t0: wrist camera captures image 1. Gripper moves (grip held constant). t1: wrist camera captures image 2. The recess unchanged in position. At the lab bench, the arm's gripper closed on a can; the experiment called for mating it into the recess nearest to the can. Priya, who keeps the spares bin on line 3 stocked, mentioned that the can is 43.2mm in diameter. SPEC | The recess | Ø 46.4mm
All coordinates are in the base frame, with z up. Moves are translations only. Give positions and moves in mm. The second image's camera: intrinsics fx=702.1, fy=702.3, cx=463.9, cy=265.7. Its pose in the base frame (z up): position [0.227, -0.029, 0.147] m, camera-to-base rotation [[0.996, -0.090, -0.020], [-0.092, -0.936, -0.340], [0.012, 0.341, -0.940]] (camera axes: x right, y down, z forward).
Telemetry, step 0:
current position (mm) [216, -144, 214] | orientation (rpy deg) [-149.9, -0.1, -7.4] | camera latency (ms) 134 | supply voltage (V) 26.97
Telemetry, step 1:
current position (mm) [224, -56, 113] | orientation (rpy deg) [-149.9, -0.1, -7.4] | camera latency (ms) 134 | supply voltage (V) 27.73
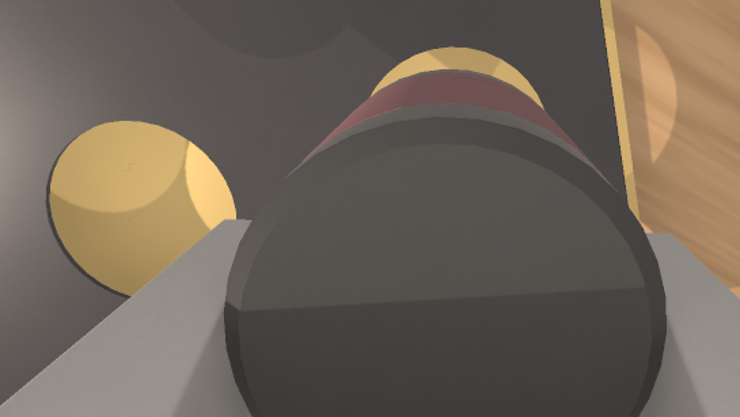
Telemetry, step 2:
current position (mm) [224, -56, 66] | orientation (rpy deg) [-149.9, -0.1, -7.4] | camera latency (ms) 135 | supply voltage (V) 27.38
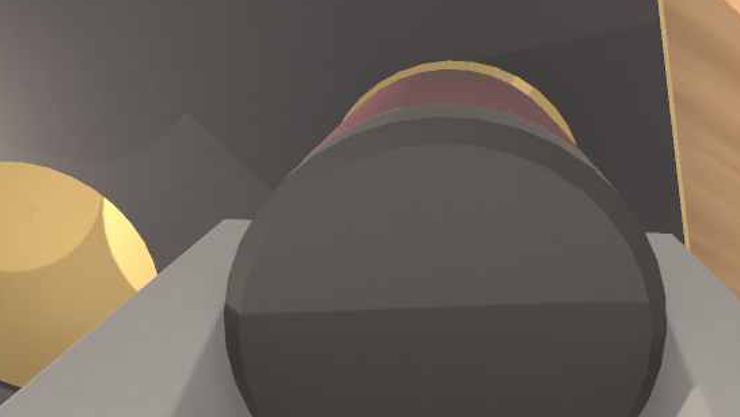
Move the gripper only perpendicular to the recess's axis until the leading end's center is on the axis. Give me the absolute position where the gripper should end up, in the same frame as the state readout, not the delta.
[225, -57, 66]
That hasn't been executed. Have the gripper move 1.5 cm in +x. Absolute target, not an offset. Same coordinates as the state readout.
[239, -56, 66]
